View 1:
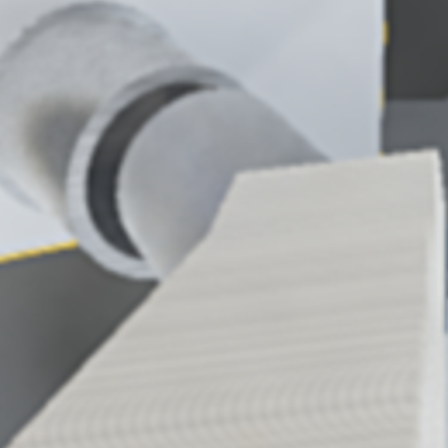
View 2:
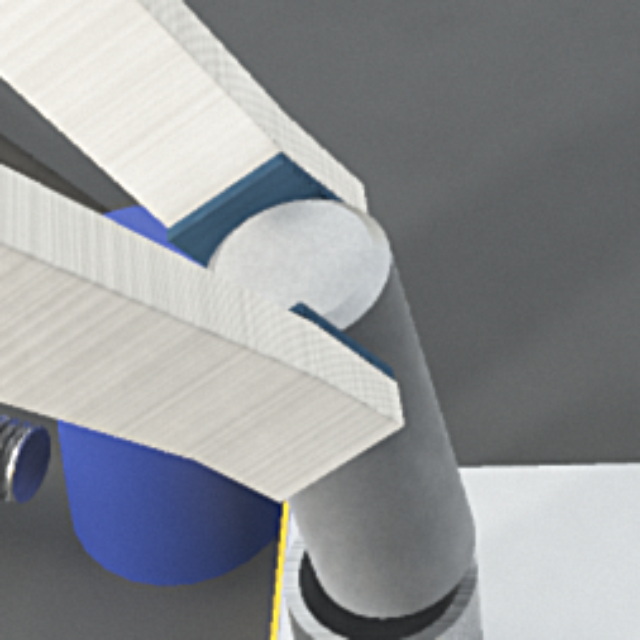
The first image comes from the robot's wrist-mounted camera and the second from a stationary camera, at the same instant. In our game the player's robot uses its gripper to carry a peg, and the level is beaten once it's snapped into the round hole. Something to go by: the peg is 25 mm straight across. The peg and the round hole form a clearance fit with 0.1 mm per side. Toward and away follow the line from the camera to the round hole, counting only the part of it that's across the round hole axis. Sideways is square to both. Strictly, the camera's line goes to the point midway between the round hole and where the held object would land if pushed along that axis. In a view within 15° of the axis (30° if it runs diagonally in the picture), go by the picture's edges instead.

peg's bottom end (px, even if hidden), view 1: (205, 173)
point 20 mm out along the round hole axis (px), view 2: (370, 491)
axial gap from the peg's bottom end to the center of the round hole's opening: 4.2 mm
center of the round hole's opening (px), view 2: (380, 571)
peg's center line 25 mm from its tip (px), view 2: (363, 456)
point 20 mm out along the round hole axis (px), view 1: (237, 218)
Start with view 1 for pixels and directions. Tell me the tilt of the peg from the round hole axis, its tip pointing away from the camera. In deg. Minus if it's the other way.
4
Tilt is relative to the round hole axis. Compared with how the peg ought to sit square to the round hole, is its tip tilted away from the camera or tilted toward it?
Away from the camera
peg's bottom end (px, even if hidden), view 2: (397, 551)
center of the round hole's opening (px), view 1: (173, 171)
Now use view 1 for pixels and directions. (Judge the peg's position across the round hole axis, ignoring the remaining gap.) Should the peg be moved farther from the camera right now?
No
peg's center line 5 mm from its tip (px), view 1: (217, 186)
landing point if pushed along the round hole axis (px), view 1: (192, 164)
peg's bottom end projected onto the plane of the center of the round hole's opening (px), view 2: (399, 567)
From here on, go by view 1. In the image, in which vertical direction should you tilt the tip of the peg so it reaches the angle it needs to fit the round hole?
Down
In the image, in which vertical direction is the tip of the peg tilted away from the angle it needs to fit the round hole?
Up
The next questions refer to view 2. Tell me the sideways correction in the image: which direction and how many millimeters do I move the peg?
Left, 2.9 mm
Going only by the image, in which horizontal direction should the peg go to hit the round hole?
Leftward
